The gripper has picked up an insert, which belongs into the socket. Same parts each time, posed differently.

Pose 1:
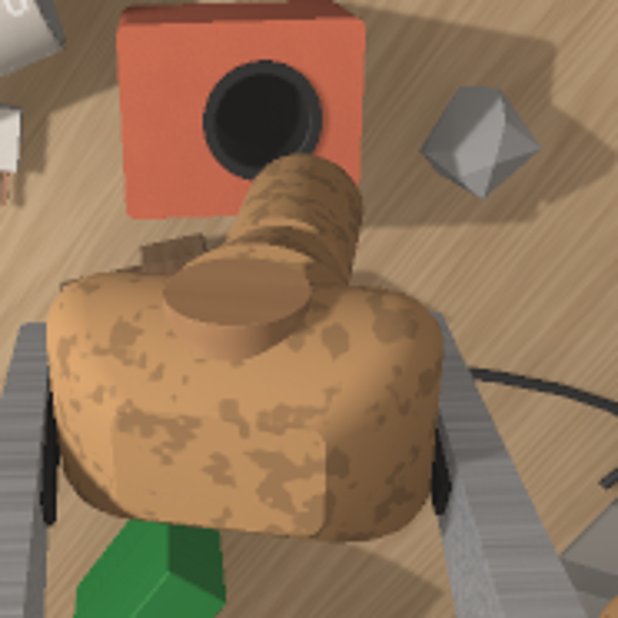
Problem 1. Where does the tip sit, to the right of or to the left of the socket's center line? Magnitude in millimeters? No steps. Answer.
Right, 2.2 mm
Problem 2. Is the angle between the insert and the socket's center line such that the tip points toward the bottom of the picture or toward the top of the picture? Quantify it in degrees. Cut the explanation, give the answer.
Up, 7.3°
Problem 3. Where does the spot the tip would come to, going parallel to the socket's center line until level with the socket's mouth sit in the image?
(271, 135)

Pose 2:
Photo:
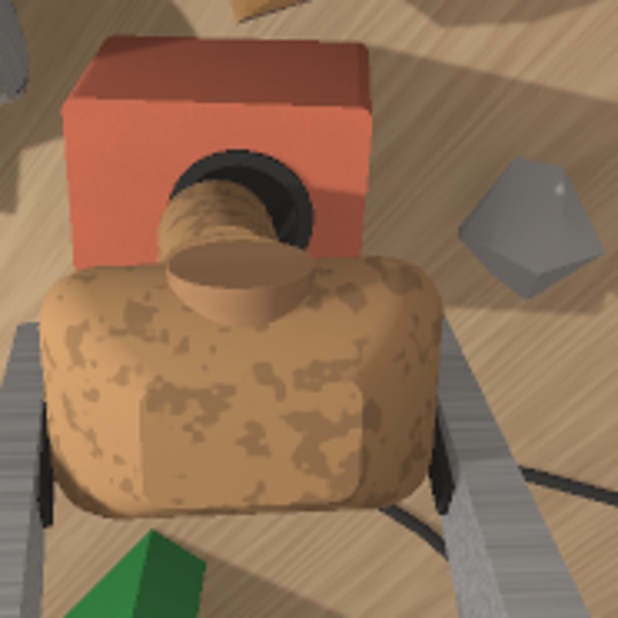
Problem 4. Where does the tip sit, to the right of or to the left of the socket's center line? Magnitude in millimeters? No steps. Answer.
Left, 3.9 mm
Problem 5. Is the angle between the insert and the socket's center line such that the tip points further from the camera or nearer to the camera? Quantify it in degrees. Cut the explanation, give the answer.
Further, 10.2°
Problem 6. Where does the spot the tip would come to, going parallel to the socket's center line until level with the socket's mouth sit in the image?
(217, 223)
